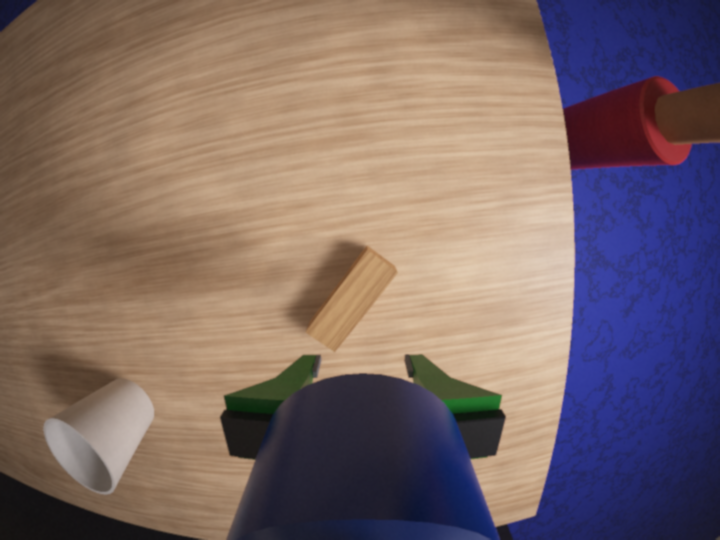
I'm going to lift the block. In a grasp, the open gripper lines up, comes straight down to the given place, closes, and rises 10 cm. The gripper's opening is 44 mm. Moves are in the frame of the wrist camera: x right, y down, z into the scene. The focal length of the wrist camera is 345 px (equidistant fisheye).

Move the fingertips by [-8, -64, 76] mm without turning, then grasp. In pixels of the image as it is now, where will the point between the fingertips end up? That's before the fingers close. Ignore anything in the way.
[351, 246]

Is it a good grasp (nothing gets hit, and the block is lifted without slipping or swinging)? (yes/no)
no

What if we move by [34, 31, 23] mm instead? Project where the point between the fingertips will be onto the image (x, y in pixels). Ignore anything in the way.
[417, 394]

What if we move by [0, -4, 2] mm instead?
[362, 350]

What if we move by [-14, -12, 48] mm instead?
[340, 321]

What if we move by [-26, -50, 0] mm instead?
[312, 262]
